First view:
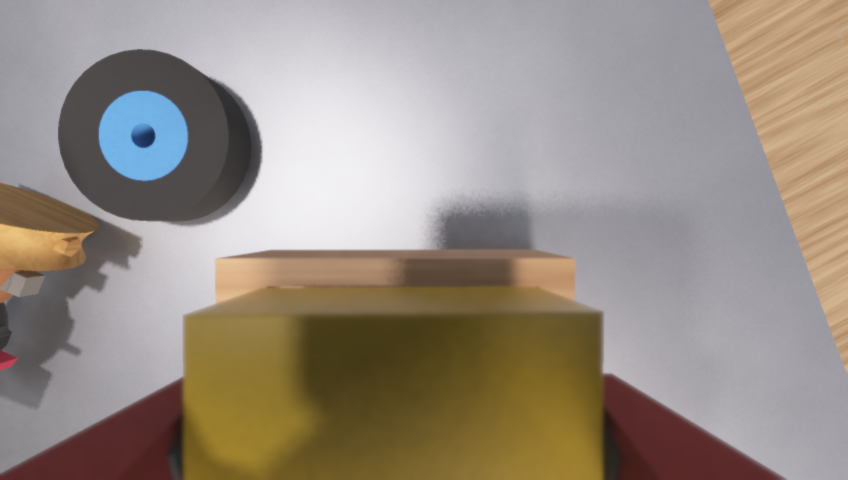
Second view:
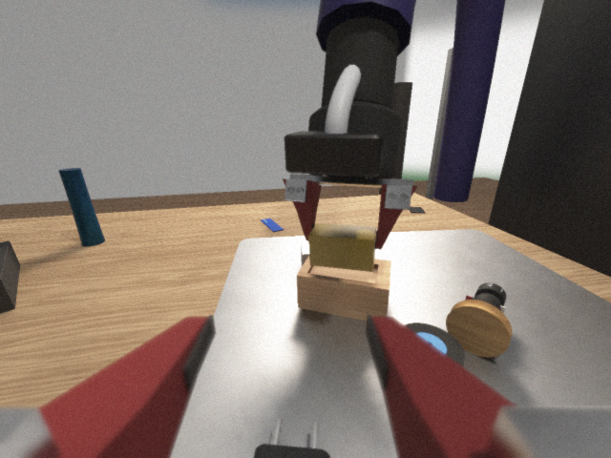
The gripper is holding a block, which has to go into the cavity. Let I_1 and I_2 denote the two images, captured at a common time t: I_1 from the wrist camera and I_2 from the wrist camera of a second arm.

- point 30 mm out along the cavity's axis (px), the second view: (345, 236)
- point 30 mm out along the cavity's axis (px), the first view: (392, 433)
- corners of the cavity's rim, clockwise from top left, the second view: (317, 256), (378, 264), (376, 283), (307, 273)
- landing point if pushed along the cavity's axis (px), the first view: (403, 342)
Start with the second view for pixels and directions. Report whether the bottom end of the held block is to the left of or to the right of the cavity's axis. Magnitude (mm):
left, 0.7 mm
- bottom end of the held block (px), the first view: (400, 356)
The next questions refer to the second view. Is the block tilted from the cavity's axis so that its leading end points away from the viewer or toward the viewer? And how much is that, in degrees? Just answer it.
away, 1°
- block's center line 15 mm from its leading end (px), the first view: (399, 385)
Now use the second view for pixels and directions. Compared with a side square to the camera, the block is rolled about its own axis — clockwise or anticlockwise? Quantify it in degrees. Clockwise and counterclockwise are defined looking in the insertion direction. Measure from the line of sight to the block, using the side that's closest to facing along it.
clockwise, 11°
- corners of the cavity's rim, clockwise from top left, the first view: (266, 286), (539, 286), (537, 438), (268, 438)
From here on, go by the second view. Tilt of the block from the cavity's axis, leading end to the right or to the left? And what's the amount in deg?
right, 3°
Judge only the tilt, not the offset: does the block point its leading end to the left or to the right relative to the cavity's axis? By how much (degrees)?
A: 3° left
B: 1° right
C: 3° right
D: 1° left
C
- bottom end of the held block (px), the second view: (343, 260)
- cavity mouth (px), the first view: (403, 362)
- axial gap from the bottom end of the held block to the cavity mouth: 9.8 mm
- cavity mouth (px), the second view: (343, 268)
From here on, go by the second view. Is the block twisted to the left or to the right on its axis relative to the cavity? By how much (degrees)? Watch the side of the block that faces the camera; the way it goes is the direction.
0°
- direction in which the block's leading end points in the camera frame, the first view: [-0.04, 0.00, 1.00]
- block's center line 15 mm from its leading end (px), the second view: (343, 244)
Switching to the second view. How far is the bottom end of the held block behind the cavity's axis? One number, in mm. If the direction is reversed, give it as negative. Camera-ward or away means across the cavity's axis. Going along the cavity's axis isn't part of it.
-4.3
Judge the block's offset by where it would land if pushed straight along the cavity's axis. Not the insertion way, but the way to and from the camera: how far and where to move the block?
4.3 mm farther from the camera
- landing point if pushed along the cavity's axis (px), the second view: (342, 271)
